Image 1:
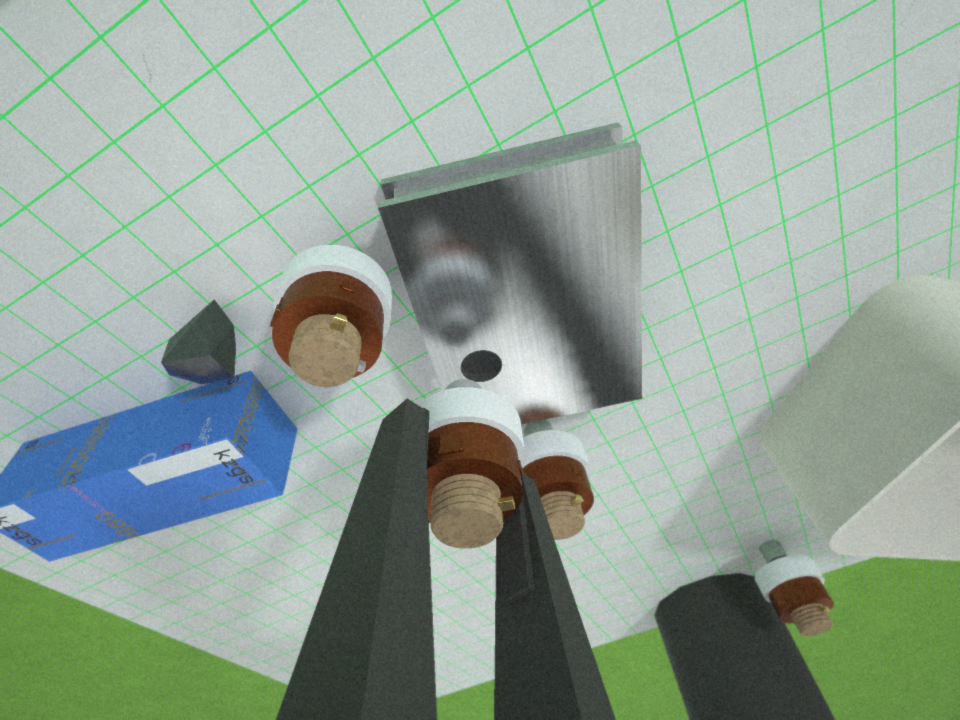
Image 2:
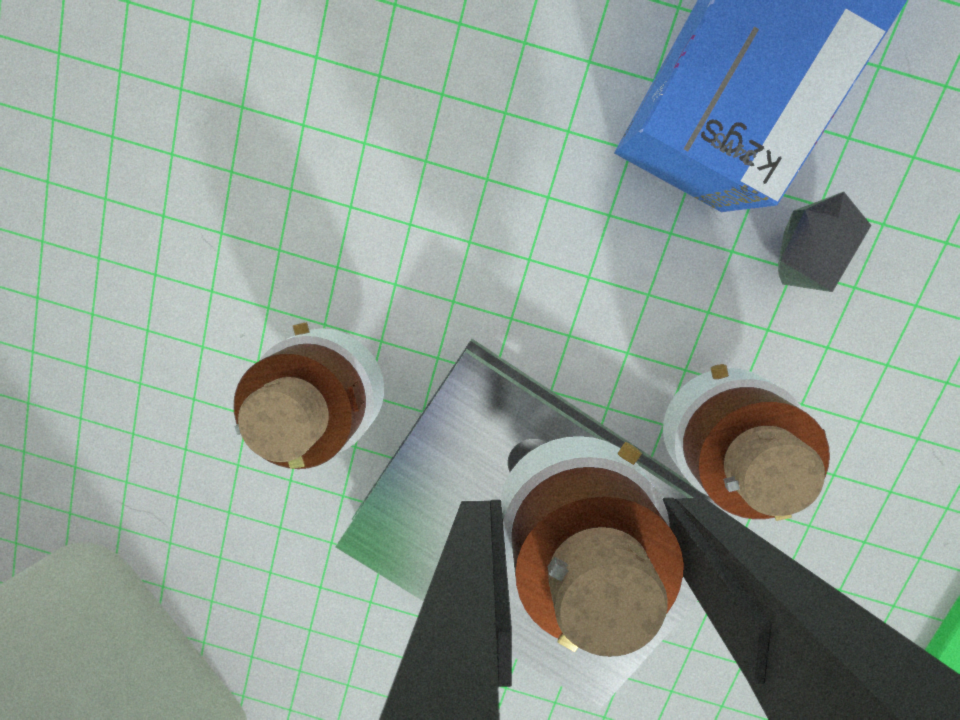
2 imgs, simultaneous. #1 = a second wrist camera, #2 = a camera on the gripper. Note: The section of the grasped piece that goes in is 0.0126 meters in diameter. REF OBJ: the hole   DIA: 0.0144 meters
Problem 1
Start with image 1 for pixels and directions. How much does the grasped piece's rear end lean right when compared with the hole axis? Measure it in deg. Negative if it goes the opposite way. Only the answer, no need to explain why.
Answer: -3

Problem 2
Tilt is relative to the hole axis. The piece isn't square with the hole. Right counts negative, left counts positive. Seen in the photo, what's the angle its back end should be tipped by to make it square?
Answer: -3°

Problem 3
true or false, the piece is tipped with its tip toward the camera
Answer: false

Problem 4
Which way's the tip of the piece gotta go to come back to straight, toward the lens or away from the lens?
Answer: Toward

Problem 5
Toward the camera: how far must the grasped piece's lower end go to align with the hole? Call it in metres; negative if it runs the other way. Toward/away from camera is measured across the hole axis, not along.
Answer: -0.003

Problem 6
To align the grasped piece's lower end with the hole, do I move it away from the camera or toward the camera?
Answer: away
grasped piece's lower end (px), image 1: (463, 393)
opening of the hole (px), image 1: (481, 366)
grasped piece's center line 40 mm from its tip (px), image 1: (466, 497)
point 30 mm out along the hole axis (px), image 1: (491, 431)
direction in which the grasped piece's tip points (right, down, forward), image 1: [-0.04, -0.61, 0.79]
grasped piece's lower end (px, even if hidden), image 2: (563, 477)
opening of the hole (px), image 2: (533, 463)
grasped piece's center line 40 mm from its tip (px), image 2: (599, 574)
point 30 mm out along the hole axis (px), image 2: (537, 518)
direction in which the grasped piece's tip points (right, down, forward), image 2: [0.00, -0.21, 0.98]
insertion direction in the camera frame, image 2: [0.07, -0.22, 0.97]
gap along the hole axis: 0.016 m
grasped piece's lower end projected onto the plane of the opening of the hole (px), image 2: (559, 452)
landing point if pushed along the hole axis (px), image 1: (460, 362)

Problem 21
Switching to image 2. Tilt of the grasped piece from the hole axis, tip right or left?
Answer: left

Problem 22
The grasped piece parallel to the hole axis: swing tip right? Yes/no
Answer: yes
